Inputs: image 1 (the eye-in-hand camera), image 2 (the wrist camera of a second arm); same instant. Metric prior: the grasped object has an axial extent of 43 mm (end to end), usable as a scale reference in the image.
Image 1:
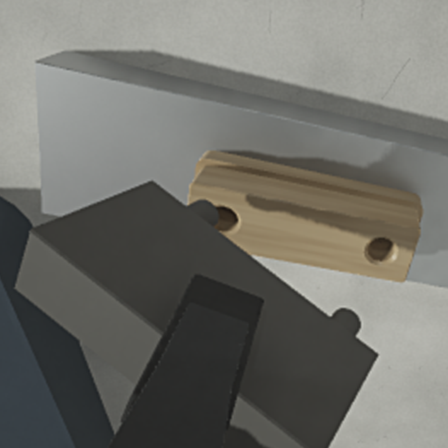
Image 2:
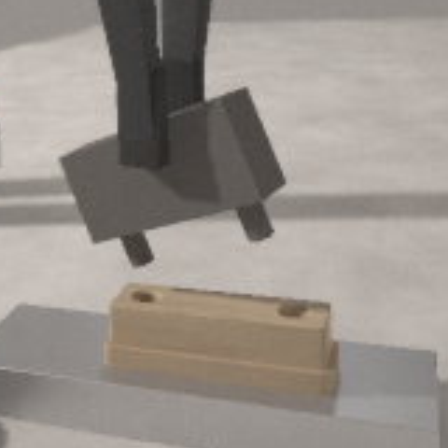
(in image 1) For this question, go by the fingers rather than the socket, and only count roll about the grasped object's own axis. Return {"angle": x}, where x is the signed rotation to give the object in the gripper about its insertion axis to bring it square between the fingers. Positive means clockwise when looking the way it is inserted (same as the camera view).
{"angle": -4}
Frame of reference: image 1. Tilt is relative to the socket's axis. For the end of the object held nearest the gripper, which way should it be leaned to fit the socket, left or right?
right
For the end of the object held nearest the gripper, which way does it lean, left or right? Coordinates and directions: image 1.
left
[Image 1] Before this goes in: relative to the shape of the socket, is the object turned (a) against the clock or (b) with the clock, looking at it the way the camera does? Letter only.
b
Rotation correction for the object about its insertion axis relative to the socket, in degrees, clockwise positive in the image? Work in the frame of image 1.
-17
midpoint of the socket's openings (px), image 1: (303, 236)
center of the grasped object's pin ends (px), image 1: (276, 266)
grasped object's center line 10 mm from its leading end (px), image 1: (255, 284)
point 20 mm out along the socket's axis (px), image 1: (295, 276)
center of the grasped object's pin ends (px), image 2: (199, 251)
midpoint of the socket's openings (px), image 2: (218, 303)
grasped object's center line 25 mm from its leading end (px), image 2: (168, 177)
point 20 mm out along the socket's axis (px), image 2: (216, 242)
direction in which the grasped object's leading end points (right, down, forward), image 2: [0.38, 0.93, -0.03]
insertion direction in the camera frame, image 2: [0.05, 0.99, 0.13]
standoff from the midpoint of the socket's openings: 16.6 mm
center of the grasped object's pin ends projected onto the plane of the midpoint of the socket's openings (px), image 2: (200, 302)
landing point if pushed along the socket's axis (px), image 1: (285, 233)
